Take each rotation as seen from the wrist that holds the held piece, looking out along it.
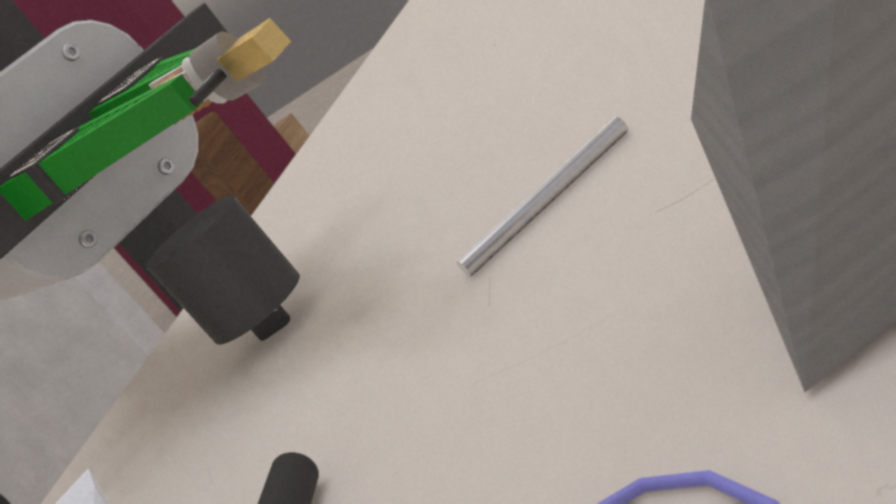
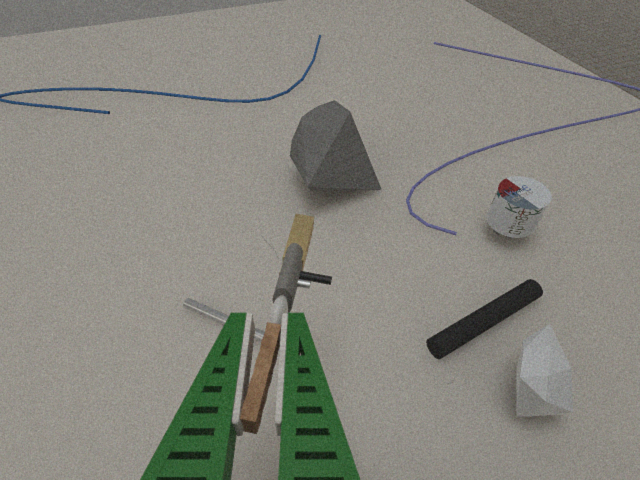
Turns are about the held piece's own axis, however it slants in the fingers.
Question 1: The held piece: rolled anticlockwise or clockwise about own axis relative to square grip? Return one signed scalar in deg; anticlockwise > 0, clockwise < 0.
-4.0
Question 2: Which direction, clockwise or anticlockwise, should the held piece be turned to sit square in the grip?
anticlockwise
